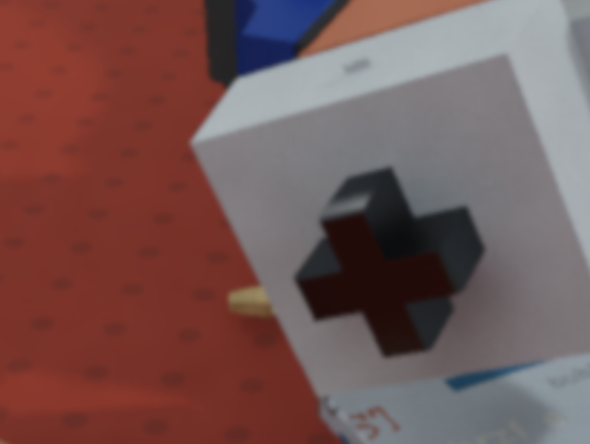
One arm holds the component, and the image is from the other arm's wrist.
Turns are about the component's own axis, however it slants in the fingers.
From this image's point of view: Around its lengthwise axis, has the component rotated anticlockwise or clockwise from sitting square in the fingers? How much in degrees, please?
25.2° anticlockwise
